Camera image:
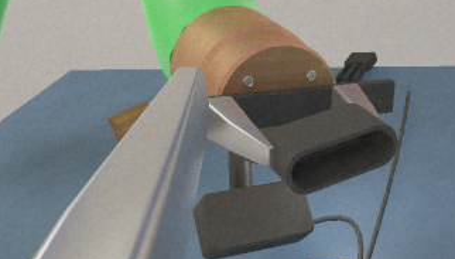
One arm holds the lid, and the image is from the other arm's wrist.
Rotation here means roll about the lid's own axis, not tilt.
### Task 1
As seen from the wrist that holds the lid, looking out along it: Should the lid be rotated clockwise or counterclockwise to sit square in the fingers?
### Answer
Counterclockwise

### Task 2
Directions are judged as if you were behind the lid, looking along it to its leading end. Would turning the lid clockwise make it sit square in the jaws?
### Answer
No

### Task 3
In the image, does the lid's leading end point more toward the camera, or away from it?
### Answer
Toward

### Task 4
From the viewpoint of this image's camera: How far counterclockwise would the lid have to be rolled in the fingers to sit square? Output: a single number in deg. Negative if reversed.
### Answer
-12

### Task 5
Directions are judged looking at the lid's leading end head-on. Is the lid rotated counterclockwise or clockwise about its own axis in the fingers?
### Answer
Counterclockwise
